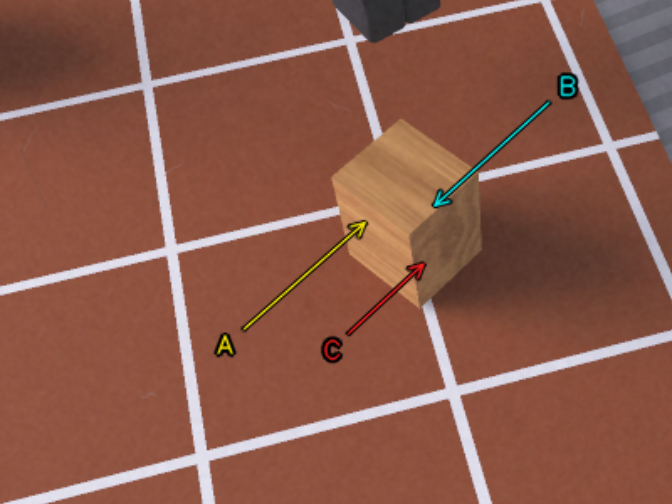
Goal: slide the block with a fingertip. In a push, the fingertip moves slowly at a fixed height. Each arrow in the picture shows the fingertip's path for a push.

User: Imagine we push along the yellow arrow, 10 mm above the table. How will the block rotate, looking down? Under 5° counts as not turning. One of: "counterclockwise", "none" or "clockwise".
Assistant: clockwise
